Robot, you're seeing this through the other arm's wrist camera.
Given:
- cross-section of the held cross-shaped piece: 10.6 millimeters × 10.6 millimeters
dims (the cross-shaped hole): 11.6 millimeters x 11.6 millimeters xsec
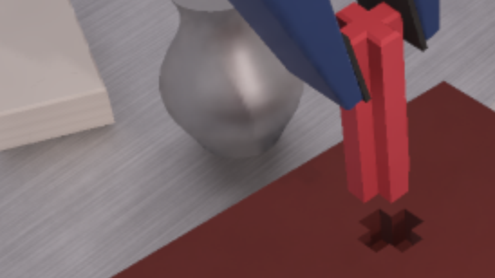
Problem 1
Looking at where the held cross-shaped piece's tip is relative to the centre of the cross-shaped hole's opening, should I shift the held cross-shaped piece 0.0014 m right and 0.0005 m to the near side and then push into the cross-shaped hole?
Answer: No. Tilt the held cross-shaped piece's top 7° to the far side, pivoting on its lower end. Then make that move, and slide it straight in.
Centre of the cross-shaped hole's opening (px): (390, 230)
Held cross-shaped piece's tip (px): (379, 183)
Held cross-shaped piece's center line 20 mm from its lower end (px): (373, 99)
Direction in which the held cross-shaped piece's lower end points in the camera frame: [-0.01, 0.59, 0.80]
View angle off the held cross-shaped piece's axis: 43°
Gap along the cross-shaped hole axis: 0.0106 m
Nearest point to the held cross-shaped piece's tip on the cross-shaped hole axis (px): (387, 184)
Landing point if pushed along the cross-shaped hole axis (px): (382, 228)
